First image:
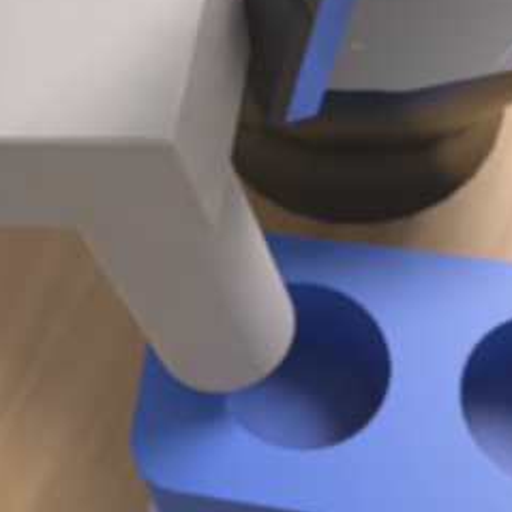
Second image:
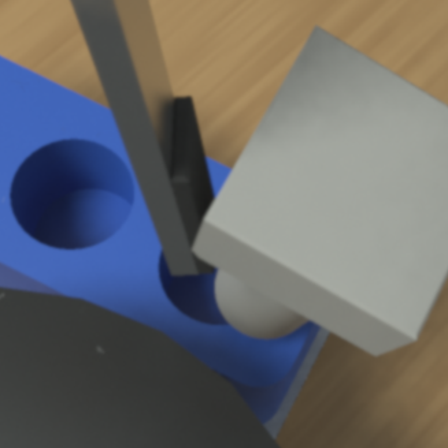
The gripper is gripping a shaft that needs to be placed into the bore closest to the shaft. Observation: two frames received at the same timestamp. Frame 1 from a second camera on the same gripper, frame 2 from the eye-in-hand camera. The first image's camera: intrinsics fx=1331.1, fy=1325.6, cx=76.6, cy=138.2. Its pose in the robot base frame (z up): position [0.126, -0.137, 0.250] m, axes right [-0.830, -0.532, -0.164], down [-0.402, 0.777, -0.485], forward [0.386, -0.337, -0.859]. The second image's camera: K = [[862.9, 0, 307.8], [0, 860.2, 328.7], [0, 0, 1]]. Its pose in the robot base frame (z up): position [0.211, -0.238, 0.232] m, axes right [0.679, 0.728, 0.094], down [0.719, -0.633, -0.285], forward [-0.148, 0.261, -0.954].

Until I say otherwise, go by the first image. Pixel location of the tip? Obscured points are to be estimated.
[223, 326]
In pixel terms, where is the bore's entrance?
[301, 363]
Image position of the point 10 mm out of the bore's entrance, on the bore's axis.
[299, 340]
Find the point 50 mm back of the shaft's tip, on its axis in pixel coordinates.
[125, 141]
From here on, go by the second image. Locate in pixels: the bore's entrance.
[220, 266]
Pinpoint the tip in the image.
[265, 289]
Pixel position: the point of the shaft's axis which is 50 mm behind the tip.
[323, 226]
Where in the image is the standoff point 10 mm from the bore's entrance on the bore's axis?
[220, 249]
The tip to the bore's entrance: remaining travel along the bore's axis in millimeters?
6.0 mm
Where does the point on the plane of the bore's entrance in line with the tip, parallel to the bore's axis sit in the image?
[264, 298]
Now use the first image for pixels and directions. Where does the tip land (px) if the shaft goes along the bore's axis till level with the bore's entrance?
[226, 340]
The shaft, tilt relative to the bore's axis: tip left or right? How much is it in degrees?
Right, 8.9°
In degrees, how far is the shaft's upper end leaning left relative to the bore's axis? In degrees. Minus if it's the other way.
8.9
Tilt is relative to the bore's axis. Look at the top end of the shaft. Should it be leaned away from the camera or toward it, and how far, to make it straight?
Toward the camera, 6.3 degrees
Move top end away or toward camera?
toward
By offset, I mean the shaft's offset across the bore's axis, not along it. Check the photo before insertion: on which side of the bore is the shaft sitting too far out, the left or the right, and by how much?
The left, 10.6 mm
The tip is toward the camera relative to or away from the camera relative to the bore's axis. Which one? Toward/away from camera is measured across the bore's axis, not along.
Away
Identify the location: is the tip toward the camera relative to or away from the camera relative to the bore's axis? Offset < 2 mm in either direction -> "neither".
Away
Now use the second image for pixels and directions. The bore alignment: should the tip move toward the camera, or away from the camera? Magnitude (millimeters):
Away, 6.5 mm
